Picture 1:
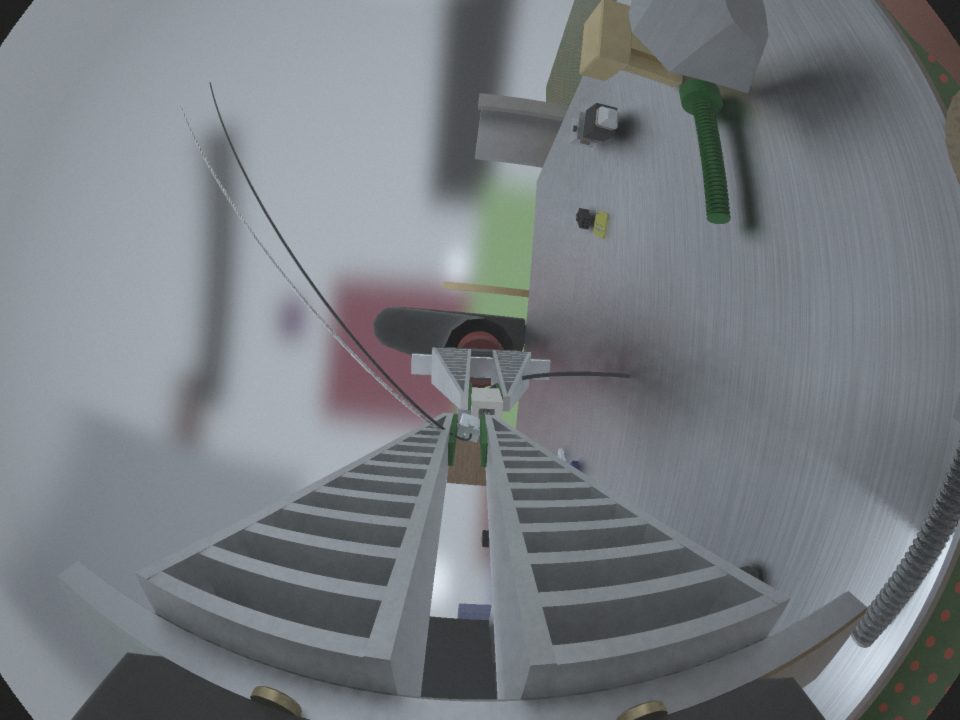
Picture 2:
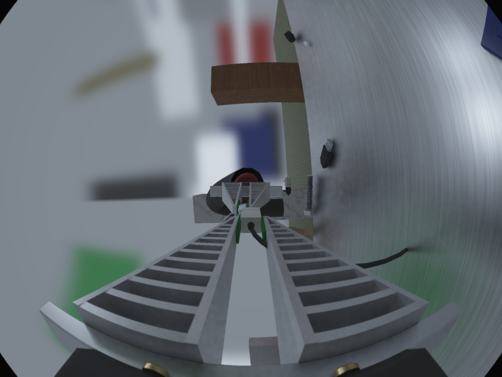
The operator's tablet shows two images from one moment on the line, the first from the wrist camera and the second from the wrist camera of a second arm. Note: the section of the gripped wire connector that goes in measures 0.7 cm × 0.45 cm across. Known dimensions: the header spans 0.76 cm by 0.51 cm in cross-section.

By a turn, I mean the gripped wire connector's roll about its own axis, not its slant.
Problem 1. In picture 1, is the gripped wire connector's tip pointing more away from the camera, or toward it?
Away
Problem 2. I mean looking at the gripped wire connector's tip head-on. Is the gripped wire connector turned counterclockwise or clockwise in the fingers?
Counterclockwise
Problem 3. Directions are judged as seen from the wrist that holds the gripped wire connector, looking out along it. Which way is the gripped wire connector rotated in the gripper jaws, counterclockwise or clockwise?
Clockwise
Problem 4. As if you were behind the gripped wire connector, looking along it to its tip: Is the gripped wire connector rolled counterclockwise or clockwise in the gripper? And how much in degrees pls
16 degrees clockwise
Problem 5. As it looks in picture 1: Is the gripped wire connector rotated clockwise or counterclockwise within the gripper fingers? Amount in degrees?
16 degrees clockwise
